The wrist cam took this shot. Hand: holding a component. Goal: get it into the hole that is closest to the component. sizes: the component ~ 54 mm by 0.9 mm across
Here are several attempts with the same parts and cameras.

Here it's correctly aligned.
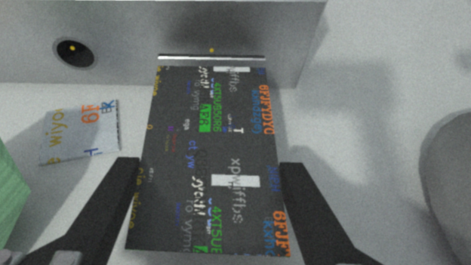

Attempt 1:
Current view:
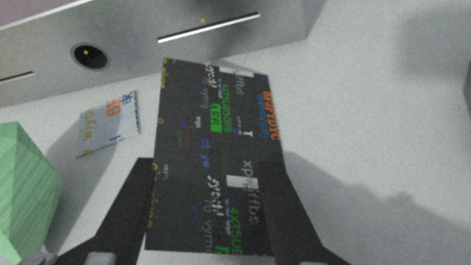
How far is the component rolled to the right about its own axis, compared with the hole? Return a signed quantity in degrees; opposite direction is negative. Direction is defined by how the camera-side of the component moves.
+33

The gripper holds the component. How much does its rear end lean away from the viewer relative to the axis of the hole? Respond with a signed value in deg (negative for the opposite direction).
-1

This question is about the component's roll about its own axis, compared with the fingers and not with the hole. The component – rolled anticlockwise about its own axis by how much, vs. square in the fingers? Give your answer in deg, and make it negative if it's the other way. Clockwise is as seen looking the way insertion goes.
-15

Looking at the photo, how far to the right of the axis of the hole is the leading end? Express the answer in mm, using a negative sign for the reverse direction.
+6.2

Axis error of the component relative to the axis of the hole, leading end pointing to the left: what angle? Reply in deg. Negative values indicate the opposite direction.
+2
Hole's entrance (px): (205, 27)

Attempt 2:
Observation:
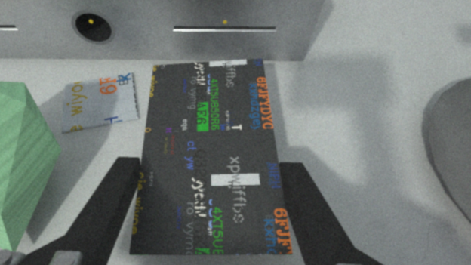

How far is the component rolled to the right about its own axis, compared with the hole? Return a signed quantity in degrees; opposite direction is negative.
-5

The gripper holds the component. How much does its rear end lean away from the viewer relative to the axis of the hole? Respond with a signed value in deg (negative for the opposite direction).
+2

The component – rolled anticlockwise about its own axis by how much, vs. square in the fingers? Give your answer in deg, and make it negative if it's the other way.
+5

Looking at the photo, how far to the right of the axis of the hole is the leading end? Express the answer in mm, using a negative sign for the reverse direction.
-9.0

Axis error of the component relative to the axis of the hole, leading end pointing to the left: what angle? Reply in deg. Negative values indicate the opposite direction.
+1
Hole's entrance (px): (224, 28)

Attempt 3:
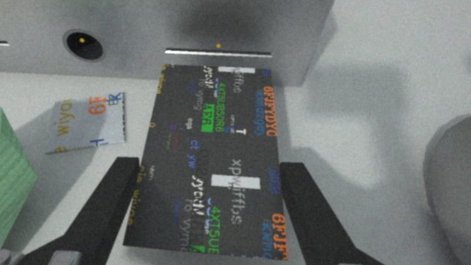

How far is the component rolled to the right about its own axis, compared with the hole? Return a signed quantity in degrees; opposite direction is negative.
0

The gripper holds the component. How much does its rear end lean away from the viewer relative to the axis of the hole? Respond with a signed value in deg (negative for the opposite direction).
0

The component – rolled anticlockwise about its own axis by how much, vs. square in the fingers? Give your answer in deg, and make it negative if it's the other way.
0

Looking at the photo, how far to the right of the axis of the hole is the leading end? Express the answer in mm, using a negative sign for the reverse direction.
-0.5

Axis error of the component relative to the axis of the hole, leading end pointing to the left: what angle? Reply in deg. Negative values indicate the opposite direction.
0
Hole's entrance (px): (218, 52)

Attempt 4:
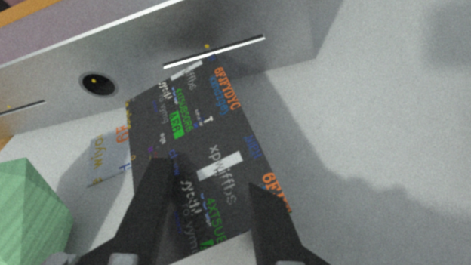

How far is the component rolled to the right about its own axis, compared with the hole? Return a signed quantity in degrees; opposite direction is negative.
-2

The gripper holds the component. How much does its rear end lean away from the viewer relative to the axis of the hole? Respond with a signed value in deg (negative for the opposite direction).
-9

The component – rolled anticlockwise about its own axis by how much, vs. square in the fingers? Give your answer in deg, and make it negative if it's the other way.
+25

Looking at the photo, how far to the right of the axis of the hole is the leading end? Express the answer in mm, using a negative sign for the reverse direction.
-20.1

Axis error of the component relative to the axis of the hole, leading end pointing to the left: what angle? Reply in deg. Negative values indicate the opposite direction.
+15
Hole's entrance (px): (210, 52)

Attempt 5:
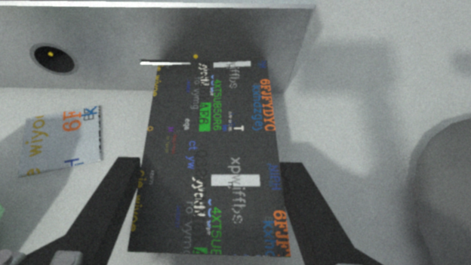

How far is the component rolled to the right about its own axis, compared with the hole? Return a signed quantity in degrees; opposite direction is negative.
-5

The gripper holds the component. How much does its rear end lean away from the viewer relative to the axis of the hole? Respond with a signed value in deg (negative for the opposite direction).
0

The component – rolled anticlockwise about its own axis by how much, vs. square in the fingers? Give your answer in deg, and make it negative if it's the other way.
+5

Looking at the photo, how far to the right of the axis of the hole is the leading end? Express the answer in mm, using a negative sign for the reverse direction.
+7.7

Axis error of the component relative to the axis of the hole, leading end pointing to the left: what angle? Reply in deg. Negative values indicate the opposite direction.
0
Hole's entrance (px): (195, 62)
